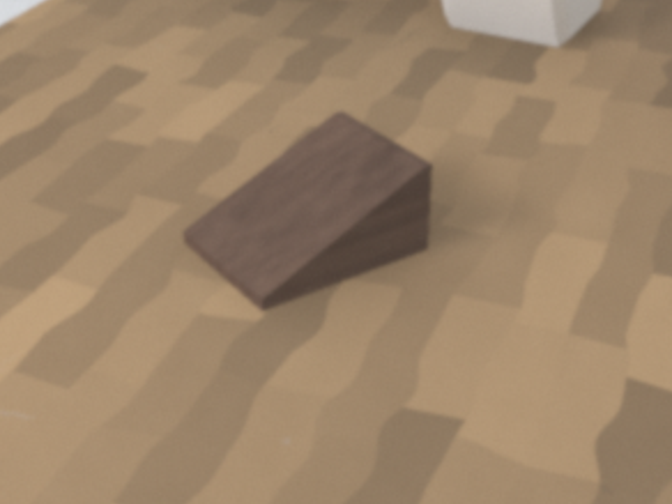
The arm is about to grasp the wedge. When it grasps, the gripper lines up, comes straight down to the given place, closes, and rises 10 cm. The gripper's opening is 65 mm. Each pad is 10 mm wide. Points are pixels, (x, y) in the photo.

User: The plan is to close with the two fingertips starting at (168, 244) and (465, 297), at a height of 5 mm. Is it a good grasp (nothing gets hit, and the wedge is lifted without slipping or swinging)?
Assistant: No
